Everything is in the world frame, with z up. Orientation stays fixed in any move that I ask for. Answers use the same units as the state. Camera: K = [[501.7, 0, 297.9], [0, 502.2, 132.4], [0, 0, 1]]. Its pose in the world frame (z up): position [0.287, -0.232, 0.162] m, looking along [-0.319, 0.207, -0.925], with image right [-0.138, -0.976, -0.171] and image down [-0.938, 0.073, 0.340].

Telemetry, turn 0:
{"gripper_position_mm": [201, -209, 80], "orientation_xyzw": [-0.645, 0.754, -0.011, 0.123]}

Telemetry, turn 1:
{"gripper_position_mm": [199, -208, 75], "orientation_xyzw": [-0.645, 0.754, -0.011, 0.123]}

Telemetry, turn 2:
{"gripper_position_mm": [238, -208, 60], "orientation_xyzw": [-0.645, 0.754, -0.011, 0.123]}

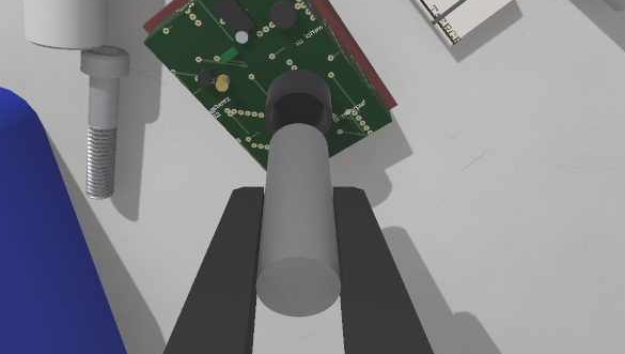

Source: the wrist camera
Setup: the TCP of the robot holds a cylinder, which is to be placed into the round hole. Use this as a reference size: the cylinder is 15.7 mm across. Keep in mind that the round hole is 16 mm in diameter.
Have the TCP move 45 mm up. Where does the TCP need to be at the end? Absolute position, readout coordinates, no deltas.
[238, -208, 105]

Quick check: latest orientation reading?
[-0.645, 0.754, -0.011, 0.123]
